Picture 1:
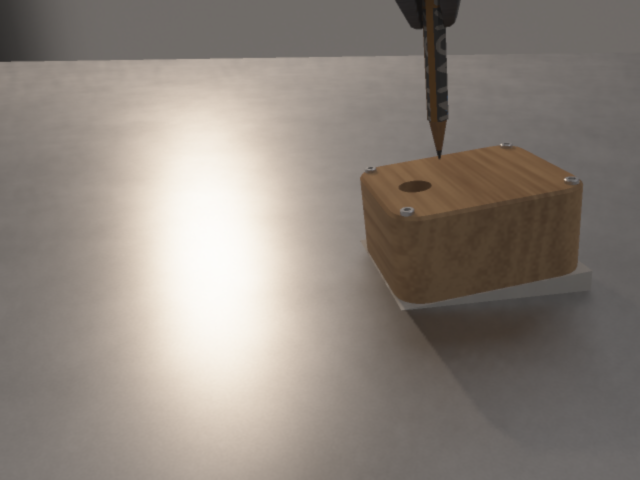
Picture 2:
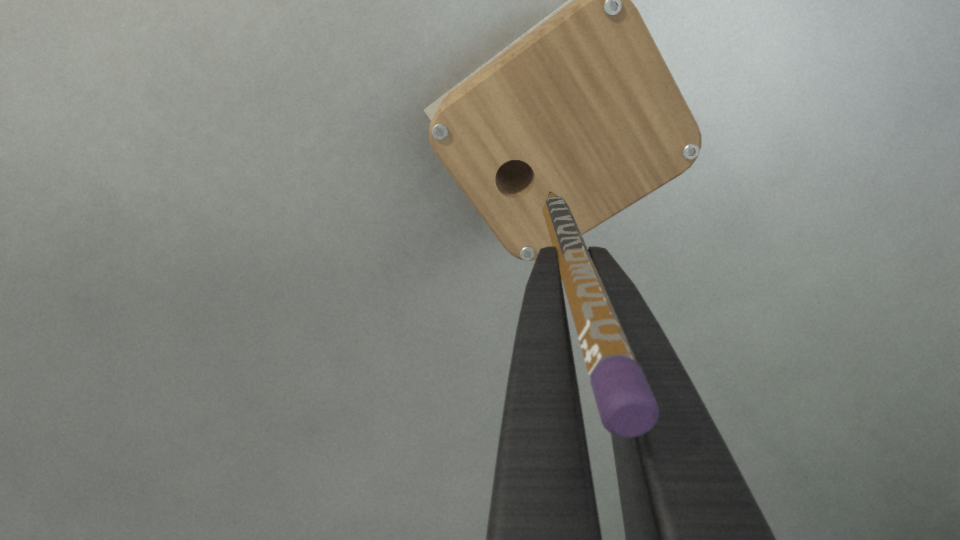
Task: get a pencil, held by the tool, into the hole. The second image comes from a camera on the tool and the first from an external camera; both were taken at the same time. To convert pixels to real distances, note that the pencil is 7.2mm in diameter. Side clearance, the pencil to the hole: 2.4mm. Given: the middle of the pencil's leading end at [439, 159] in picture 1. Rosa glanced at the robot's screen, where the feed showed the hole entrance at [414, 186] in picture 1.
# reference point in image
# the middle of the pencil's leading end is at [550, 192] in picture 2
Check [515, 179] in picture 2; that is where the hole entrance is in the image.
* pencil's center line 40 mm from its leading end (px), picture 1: [434, 39]
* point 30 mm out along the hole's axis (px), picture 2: [520, 210]
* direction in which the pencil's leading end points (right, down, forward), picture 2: [0.02, -0.42, 0.91]
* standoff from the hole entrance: 10.8 mm
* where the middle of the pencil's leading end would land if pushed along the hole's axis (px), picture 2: [546, 182]
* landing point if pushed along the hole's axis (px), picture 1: [440, 188]
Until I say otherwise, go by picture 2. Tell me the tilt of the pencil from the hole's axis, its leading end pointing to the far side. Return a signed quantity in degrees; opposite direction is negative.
0
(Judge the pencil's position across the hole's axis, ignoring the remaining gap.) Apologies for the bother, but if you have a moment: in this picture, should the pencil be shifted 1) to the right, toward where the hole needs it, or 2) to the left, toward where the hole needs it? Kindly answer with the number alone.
2
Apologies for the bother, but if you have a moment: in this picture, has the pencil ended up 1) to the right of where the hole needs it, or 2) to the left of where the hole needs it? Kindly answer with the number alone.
1
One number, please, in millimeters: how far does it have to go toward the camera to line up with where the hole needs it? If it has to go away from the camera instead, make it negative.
+3.7 mm
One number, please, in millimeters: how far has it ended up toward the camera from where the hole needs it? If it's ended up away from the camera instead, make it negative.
-3.7 mm
